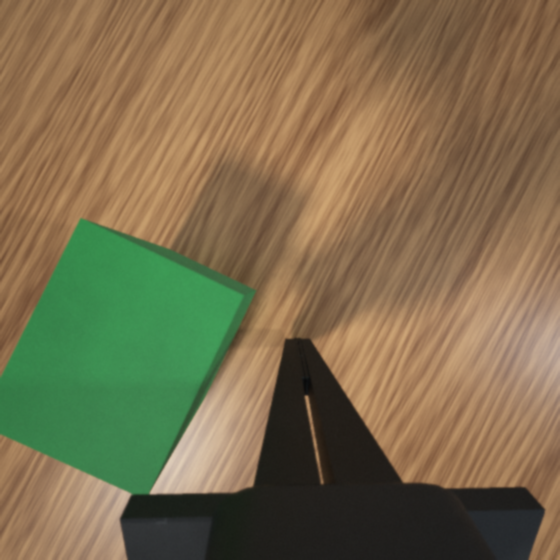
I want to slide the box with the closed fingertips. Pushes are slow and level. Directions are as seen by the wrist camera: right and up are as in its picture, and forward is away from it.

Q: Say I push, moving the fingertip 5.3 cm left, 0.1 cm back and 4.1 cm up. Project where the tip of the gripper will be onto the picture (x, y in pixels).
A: (198, 269)

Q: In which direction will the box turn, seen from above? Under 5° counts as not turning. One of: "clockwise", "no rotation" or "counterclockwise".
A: counterclockwise
